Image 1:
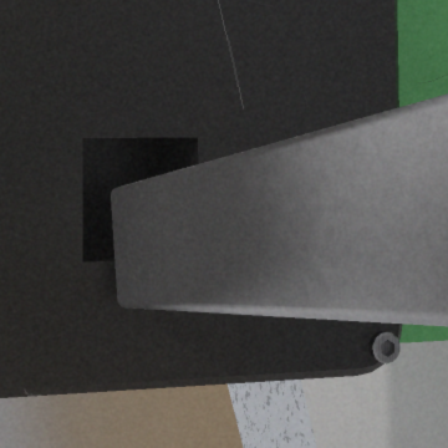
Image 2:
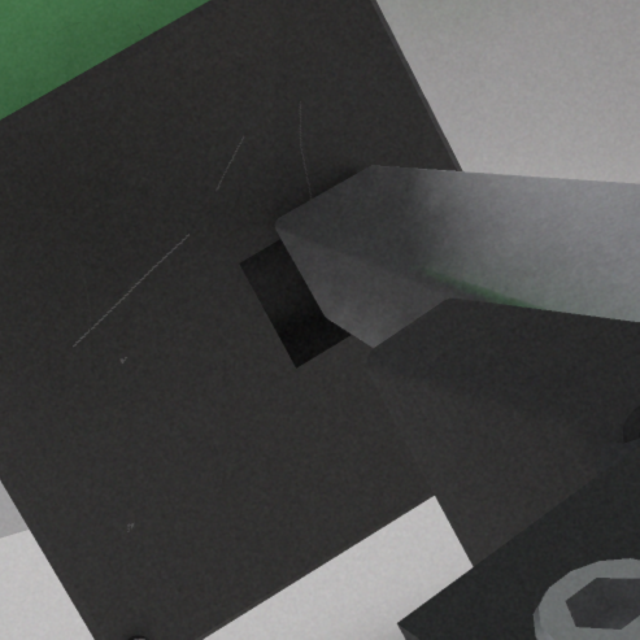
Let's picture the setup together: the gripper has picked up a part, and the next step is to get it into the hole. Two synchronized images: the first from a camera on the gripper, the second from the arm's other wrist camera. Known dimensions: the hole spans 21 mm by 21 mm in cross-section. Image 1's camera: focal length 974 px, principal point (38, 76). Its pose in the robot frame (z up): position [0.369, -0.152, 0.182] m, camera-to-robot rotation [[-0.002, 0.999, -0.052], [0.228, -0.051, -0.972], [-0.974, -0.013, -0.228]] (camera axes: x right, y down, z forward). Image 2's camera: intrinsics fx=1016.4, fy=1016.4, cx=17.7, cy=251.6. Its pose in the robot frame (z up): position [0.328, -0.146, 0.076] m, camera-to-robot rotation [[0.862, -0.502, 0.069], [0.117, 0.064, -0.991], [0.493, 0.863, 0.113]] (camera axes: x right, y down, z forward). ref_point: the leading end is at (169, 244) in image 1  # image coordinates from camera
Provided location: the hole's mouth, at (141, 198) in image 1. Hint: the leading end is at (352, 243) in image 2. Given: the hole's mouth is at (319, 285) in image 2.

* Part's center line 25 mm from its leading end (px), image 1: (236, 237)
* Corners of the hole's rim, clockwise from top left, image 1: (82, 137), (198, 137), (198, 258), (82, 262)
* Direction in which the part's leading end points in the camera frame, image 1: [-0.26, 0.20, 0.94]
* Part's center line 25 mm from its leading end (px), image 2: (402, 260)
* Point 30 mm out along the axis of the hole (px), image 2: (406, 305)
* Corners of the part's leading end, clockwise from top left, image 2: (271, 222), (377, 162), (433, 264), (328, 323)
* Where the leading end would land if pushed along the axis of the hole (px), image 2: (346, 242)
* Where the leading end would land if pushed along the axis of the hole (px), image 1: (164, 242)
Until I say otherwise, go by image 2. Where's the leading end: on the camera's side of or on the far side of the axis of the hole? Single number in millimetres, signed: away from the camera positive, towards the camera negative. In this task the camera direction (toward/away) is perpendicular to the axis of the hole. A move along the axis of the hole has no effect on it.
3.2
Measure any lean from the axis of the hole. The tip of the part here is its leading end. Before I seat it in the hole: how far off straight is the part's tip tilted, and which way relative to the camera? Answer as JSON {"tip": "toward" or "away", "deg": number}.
{"tip": "away", "deg": 8}
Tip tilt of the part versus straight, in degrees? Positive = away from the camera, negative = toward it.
+8°
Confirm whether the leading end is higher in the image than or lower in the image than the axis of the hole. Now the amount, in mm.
8.0 mm higher
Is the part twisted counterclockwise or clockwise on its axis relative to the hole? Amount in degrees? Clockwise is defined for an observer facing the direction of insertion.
1° counterclockwise
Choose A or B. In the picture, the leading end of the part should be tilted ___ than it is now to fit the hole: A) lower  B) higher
A
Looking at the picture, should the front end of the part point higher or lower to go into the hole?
lower
